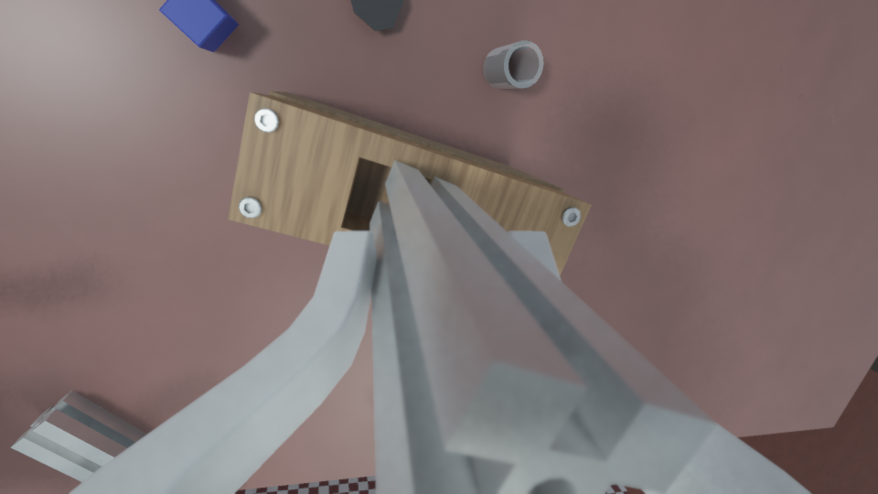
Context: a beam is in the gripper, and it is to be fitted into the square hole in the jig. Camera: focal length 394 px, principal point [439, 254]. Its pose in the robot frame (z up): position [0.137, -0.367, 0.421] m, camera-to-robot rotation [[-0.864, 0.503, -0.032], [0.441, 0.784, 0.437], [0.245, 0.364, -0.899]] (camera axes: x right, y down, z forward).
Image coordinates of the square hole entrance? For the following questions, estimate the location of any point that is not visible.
[385, 203]
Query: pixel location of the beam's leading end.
[413, 204]
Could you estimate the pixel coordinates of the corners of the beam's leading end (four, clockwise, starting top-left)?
[394, 159], [457, 186], [430, 245], [369, 223]
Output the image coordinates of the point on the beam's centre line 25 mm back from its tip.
[424, 229]
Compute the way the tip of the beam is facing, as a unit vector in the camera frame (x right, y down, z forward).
[-0.17, -0.35, 0.92]
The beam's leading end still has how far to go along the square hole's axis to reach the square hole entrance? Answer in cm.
Hard to tell when looking along the axis: about 0 to 0.2 cm. A side view would settle it.
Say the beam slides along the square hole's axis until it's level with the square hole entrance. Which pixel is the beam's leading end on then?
[413, 204]
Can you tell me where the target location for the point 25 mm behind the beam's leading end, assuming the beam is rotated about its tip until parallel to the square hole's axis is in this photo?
[420, 227]
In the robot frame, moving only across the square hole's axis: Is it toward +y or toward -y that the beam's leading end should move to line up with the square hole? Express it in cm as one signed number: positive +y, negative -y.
-0.4
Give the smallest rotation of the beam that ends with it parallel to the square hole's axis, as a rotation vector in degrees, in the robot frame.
[2, 1, 0]
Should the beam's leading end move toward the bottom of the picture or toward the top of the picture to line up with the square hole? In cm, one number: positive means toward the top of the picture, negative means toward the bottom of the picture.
0.0
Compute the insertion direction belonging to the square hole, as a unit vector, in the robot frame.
[-0.08, 0.09, -0.99]
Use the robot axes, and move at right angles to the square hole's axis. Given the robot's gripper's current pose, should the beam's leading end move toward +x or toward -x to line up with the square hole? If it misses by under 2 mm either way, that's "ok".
+x
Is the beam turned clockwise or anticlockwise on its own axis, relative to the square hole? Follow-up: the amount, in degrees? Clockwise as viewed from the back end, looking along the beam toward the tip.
clockwise, 5.3 deg
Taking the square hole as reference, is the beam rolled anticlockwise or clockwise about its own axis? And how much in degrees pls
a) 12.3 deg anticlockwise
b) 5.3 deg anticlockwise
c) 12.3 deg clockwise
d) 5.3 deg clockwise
d
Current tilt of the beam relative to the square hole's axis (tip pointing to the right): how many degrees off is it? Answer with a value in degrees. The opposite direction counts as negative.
-2.2
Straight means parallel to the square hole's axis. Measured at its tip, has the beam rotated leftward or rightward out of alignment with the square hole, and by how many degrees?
Leftward, 2.2°
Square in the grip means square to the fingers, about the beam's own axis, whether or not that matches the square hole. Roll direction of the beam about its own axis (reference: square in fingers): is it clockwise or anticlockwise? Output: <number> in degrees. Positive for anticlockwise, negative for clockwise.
-23.8
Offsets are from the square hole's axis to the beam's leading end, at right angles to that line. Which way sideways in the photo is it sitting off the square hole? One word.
right
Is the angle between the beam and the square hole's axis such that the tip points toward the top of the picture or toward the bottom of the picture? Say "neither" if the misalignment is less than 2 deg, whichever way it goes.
neither
